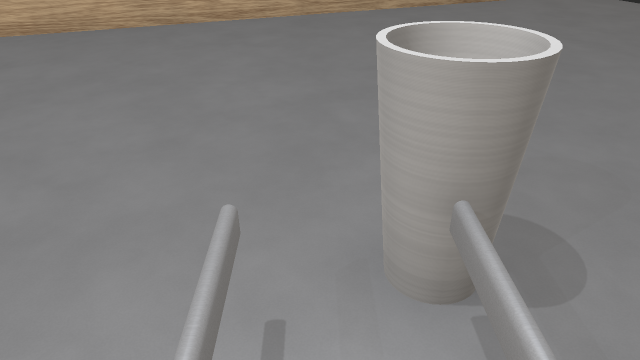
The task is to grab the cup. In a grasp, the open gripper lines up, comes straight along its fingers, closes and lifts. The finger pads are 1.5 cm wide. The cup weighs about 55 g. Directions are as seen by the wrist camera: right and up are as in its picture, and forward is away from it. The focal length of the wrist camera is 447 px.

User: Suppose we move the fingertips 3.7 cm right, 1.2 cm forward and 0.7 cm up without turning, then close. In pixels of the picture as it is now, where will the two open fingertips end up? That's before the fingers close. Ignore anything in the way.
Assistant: (344, 199) and (539, 196)

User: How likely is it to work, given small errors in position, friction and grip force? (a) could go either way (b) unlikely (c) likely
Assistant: b
